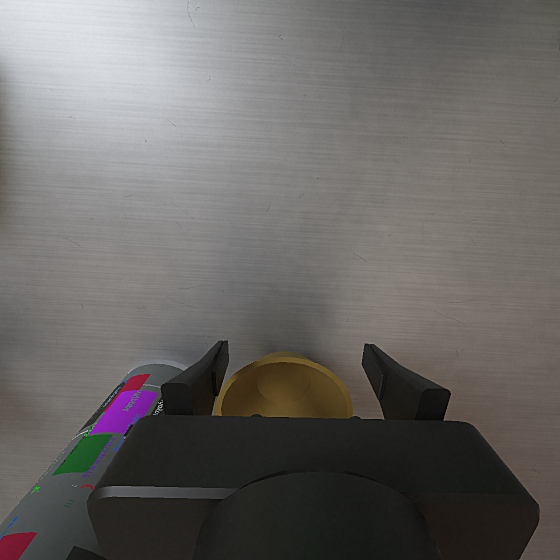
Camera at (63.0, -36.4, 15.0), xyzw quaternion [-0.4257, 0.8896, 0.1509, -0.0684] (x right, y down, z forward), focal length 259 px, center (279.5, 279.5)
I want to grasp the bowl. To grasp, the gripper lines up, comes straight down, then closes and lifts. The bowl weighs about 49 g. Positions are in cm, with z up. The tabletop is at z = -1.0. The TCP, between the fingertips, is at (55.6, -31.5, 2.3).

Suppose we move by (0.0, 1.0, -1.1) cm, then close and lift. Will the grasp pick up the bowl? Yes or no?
No

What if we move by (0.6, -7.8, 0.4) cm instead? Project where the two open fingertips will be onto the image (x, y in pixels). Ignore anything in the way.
(335, 261) and (491, 265)

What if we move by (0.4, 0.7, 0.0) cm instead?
(214, 352) and (348, 355)

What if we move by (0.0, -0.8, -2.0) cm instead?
(243, 325) and (364, 328)
